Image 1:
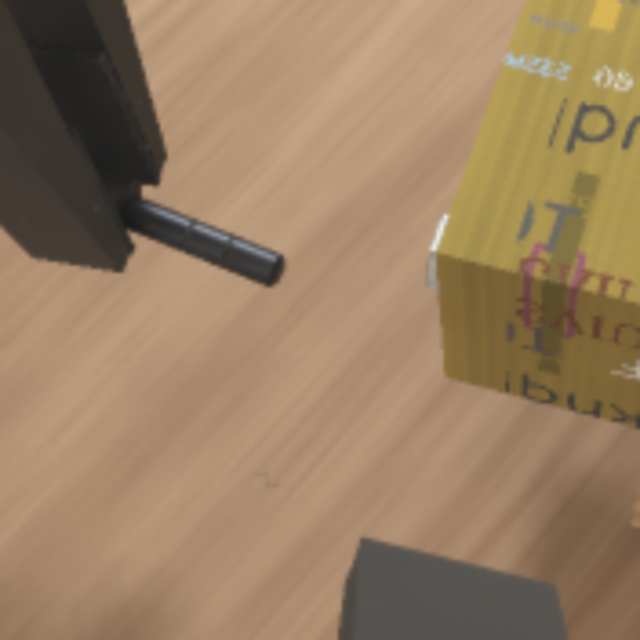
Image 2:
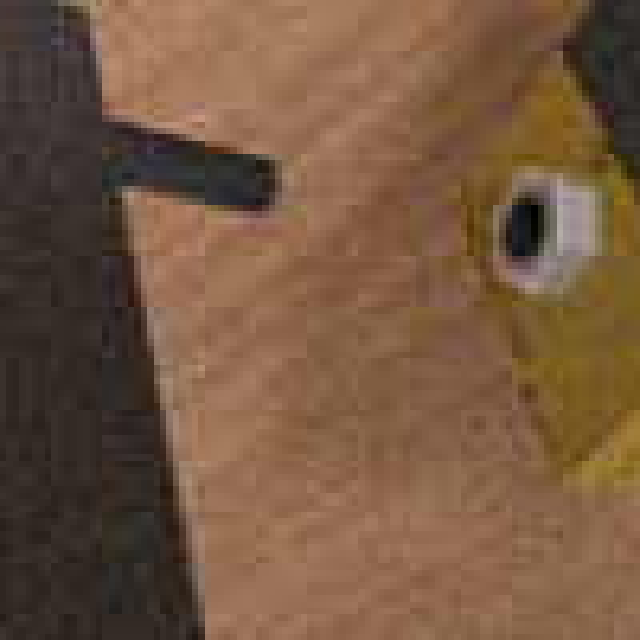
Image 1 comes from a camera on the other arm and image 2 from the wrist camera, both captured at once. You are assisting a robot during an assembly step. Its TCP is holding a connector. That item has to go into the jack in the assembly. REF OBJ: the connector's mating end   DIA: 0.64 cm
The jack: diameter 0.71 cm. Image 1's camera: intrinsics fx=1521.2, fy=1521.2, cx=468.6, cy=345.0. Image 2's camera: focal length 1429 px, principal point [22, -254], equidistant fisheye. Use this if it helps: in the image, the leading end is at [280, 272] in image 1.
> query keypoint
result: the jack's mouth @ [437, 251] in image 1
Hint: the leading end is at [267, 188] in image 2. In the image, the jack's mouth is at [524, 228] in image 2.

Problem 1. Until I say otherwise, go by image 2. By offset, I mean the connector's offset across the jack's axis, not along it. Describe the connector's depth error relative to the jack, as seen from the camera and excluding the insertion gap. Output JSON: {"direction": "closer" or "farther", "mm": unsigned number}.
{"direction": "farther", "mm": 11}
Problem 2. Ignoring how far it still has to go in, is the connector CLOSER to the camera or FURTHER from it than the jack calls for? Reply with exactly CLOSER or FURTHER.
FURTHER
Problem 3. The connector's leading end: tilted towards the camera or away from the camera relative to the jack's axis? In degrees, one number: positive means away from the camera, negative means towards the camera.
8
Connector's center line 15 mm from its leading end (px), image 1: [202, 241]
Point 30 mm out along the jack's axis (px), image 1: [270, 209]
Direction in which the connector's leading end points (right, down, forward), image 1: [0.92, 0.37, -0.12]
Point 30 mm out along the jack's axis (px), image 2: [285, 183]
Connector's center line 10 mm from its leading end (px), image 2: [189, 170]
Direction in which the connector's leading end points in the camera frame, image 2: [0.88, 0.33, 0.33]
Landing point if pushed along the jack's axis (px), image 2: [469, 226]
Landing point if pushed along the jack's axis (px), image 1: [425, 310]
